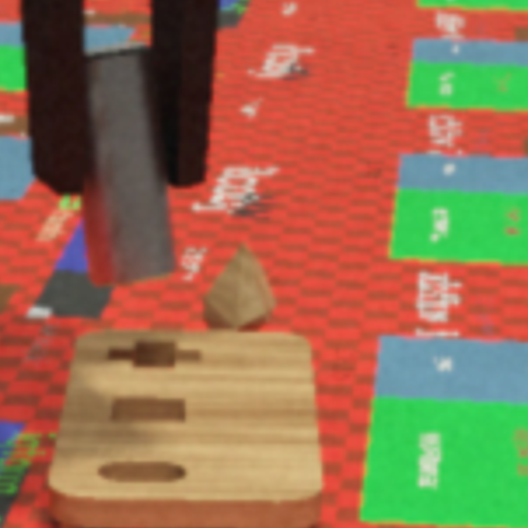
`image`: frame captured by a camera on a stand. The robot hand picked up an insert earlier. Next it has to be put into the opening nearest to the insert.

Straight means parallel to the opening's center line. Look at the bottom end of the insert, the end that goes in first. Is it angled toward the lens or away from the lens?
toward

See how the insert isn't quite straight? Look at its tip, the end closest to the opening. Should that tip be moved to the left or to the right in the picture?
Left

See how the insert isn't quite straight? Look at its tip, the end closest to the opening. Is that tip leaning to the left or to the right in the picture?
Right

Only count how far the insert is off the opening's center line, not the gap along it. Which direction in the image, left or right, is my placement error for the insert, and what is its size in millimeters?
Left, 1.8 mm

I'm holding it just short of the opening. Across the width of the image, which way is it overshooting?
To the left.

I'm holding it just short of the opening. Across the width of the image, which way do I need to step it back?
To the right.
